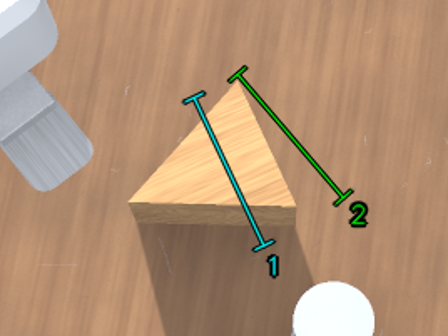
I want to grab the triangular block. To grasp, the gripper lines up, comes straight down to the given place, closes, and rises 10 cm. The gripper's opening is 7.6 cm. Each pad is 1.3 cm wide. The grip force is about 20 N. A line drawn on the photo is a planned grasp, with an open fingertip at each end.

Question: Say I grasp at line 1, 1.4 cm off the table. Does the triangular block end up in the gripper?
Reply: Yes
